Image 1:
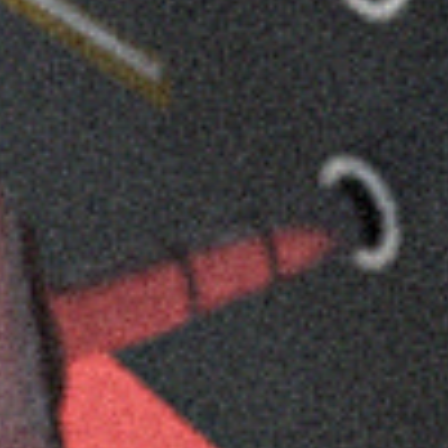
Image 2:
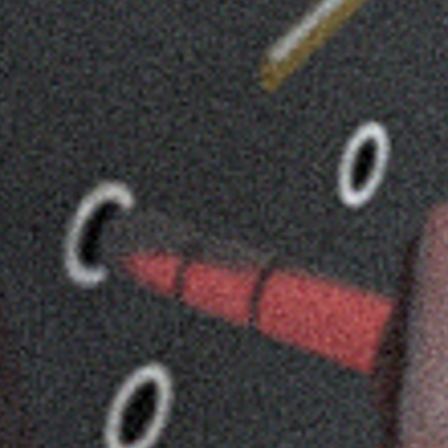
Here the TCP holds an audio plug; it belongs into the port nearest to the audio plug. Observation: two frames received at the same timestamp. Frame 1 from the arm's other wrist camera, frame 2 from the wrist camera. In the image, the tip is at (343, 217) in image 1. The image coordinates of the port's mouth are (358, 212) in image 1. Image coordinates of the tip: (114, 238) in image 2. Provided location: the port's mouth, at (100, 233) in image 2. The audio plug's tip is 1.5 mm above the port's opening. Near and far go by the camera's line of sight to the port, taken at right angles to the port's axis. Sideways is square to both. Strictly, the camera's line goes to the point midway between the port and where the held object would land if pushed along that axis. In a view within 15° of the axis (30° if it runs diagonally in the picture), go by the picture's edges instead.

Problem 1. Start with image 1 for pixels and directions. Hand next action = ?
It's lined up and straight, so guide it straight in.
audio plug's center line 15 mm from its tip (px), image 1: (189, 273)
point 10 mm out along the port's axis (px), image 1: (258, 248)
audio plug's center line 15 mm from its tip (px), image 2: (256, 289)
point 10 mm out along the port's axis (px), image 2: (193, 266)
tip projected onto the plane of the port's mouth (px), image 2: (100, 233)
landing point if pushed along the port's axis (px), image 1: (358, 211)
